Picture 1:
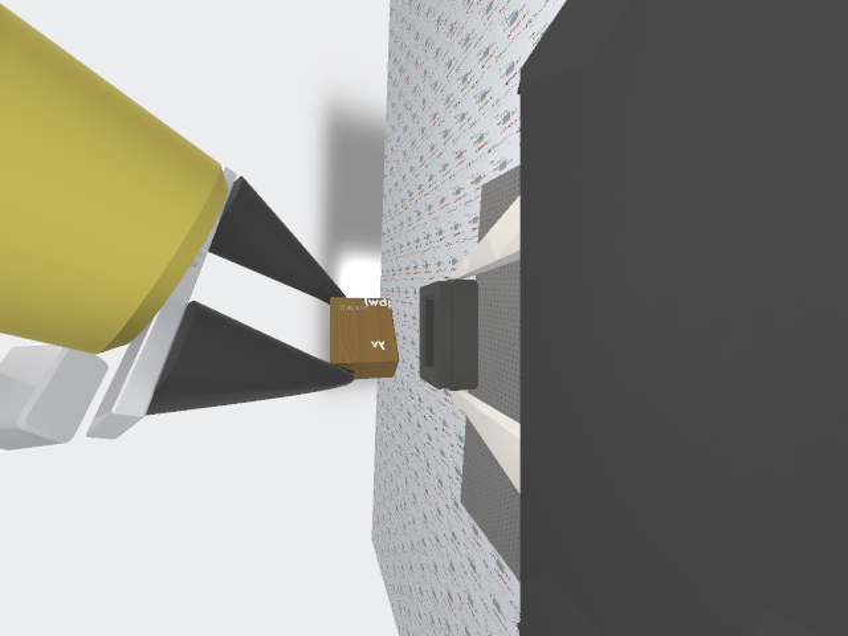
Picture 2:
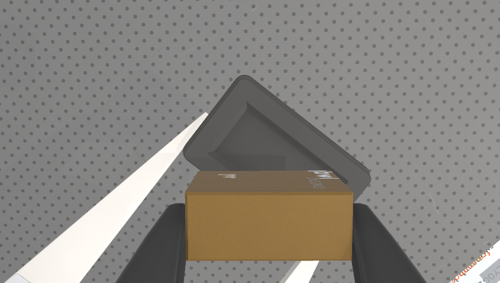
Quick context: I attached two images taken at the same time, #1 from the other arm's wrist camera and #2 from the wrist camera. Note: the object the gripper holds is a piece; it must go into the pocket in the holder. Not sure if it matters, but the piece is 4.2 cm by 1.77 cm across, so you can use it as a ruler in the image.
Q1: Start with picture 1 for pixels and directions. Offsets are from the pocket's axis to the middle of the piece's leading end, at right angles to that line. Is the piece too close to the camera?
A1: Yes.
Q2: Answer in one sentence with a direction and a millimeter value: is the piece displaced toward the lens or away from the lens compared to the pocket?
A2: It is displaced 8 mm toward the lens.
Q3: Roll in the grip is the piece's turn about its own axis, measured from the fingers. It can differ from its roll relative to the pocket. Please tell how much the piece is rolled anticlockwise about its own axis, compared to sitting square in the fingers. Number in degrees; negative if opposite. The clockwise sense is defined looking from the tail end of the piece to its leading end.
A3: 0.0
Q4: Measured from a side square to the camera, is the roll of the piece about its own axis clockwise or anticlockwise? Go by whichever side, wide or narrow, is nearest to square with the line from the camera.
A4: Anticlockwise
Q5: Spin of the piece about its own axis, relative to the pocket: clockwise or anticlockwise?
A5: Anticlockwise
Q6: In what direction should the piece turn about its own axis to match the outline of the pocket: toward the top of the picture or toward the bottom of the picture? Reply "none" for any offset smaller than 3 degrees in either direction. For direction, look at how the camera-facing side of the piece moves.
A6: Down
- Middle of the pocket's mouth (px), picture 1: (428,333)
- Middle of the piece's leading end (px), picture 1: (392,336)
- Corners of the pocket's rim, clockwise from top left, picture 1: (423,299), (433,297), (433,372), (423,366)
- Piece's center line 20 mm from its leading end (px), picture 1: (356,337)
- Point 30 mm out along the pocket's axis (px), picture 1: (379,334)
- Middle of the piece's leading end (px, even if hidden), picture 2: (264,197)
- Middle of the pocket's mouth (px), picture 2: (277,167)
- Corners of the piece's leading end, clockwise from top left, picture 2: (200,172), (328,172), (327,222), (201,222)
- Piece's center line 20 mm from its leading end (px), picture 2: (267,213)
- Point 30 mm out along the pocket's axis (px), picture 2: (283,182)
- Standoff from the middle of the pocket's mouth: 24 mm
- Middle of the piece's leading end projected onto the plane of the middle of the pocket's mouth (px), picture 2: (262,183)
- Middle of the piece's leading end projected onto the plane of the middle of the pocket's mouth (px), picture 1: (432,335)
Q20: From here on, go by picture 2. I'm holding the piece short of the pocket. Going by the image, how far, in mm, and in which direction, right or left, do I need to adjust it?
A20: 6 mm, right
